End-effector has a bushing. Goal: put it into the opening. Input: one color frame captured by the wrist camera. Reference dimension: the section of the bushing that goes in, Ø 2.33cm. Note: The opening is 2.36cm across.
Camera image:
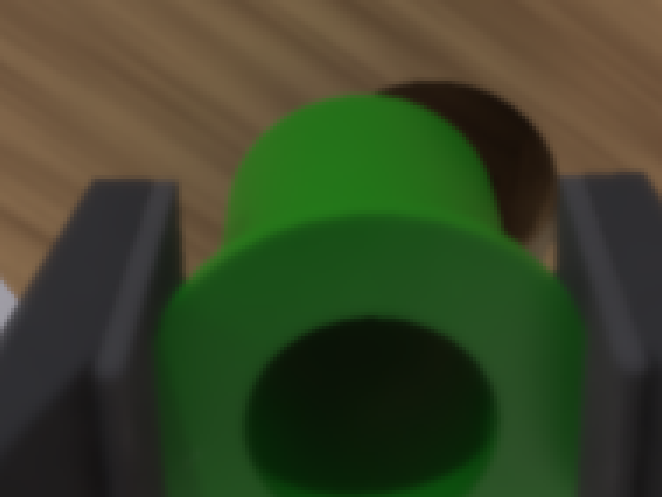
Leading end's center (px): [360, 222]
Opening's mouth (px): [429, 206]
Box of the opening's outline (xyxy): [297, 79, 561, 322]
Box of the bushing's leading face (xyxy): [226, 94, 494, 339]
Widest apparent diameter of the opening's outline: 264 px
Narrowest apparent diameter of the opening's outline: 241 px
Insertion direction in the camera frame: [0.00, -0.47, 0.88]
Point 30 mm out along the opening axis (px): [446, 375]

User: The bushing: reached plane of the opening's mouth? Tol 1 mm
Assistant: No
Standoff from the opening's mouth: 4 mm
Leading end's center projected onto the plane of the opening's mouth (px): [360, 204]

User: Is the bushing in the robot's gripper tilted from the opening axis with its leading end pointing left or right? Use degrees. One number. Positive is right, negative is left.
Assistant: -1
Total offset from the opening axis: 6 mm
